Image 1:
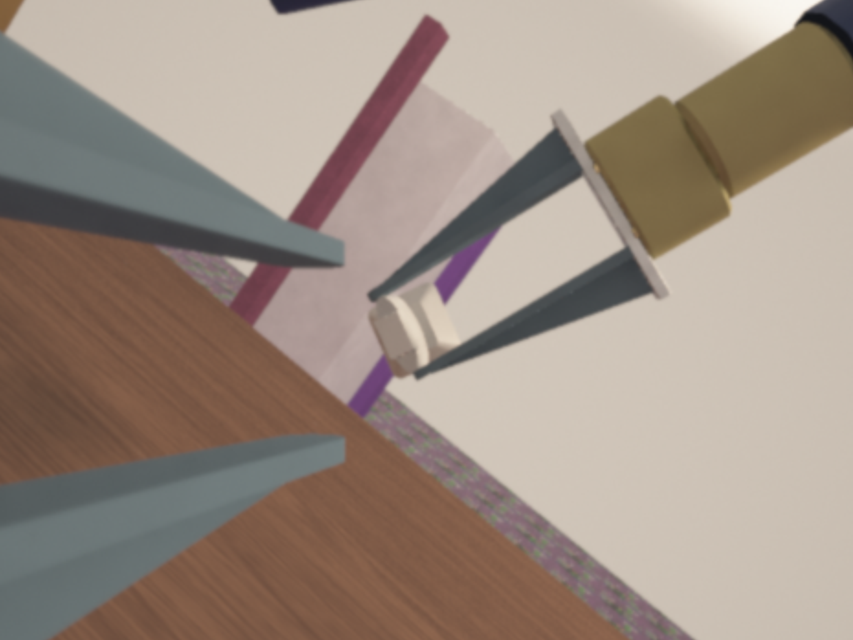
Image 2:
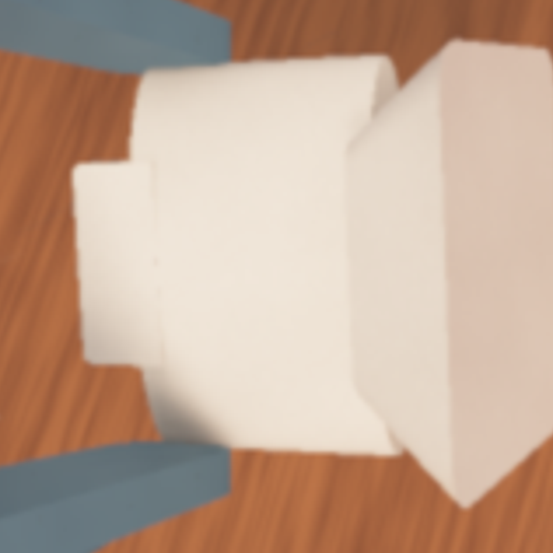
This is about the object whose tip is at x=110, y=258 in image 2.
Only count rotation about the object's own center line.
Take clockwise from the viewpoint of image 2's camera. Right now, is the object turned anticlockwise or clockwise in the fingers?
Anticlockwise
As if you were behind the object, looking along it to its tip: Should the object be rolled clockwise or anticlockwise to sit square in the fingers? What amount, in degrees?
Clockwise, 6 deg
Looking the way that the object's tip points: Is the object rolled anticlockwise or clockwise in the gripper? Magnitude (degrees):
Anticlockwise, 6 deg
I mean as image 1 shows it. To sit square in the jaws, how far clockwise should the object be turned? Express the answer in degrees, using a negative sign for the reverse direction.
-6
